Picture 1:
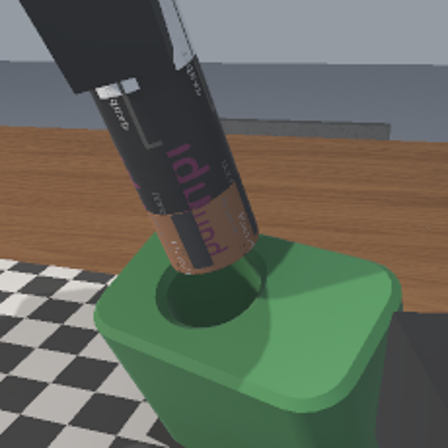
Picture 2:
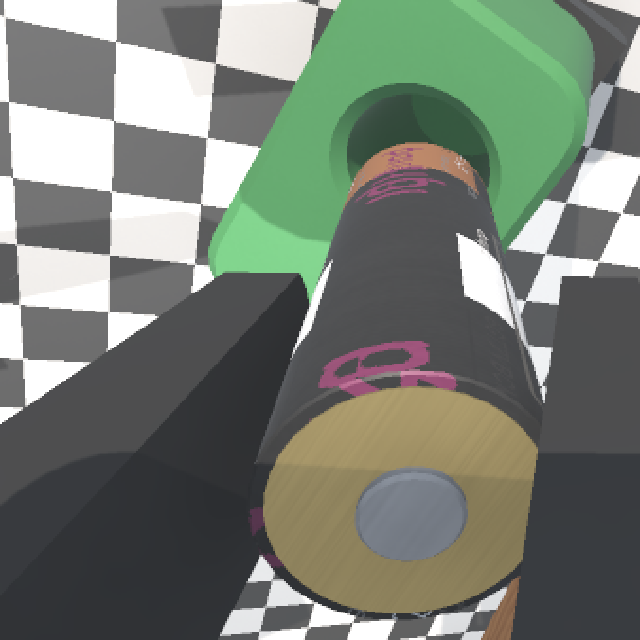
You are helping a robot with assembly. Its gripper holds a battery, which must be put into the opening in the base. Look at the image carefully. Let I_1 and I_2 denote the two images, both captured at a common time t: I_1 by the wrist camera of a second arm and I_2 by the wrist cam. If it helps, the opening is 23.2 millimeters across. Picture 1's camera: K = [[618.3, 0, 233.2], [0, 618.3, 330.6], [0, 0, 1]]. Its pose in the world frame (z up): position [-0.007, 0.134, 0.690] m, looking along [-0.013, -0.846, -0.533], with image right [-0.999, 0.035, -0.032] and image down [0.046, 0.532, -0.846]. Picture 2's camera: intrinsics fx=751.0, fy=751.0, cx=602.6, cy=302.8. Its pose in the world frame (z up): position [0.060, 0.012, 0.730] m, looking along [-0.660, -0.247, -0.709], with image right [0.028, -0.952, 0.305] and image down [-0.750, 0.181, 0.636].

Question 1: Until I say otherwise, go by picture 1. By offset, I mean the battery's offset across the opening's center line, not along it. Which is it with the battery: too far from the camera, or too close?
Too far from the camera, 1 mm.
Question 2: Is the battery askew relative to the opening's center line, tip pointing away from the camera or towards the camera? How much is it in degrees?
towards, 13°
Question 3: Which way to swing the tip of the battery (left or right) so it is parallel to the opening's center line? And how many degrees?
left, 1°
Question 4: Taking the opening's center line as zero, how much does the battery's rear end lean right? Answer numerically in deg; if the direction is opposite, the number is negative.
-1
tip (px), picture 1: (215,246)
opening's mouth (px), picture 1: (210,282)
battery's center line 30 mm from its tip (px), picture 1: (162,120)
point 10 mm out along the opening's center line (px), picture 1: (197,252)
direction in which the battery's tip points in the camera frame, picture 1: [0.32, 0.74, 0.59]
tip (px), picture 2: (420,211)
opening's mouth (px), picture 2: (415,170)
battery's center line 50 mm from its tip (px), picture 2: (416,368)
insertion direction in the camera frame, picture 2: [0.01, -0.46, 0.89]
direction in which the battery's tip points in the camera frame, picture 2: [-0.21, -0.40, 0.89]
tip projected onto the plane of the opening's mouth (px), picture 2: (432,192)
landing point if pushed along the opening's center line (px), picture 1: (225,272)
